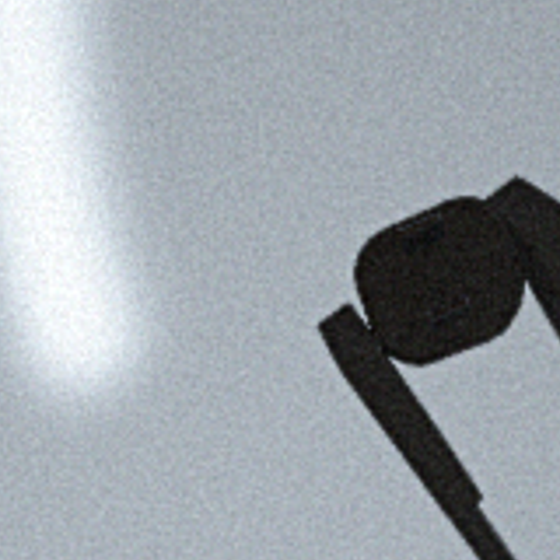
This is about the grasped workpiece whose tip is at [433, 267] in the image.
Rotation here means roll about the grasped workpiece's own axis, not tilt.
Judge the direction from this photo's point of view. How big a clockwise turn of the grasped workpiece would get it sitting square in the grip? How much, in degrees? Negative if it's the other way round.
-14.6
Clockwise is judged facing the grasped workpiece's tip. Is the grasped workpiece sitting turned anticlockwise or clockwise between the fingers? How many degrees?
Clockwise, 14.6 degrees
